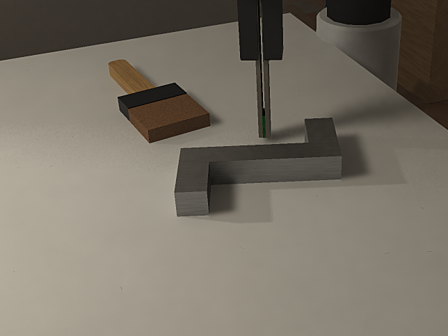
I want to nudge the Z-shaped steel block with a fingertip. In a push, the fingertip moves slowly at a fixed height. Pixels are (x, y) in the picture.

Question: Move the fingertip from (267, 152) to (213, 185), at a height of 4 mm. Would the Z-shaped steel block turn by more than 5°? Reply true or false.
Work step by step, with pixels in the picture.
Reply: In the picture, it goes mostly left.
The center of mass is at (260, 163). Projected to the push's height, it's at (260, 170).
The push's line passes above the center of mass.
Pushing left, above the center of mass, turns it counterclockwise.
Answer: true
